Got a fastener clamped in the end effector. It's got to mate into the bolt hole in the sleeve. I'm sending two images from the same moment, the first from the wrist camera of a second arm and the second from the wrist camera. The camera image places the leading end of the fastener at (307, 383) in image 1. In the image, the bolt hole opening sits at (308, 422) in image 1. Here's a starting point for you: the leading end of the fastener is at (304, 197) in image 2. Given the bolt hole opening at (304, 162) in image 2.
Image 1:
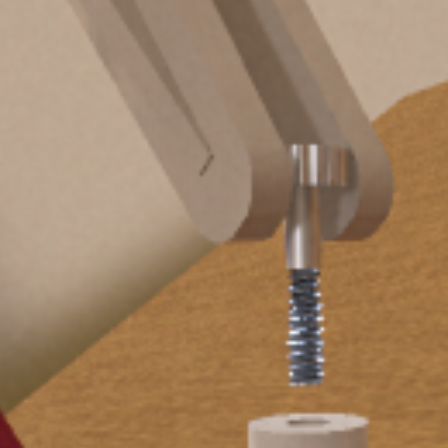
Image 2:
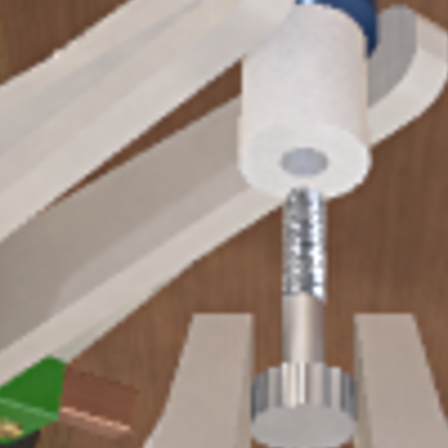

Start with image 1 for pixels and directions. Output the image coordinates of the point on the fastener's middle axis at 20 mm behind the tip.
(301, 195)
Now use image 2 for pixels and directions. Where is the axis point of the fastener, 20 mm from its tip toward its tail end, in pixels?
(303, 379)
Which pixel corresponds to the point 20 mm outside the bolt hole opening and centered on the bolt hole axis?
(304, 338)
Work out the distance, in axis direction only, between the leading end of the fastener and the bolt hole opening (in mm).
4.2 mm
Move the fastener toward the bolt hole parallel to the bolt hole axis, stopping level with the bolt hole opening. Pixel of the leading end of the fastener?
(304, 162)
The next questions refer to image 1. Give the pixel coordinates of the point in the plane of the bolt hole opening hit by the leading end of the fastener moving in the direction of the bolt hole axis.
(308, 422)
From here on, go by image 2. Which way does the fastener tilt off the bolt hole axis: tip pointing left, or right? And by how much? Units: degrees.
0 deg
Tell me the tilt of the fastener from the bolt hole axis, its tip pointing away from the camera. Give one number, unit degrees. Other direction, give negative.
0
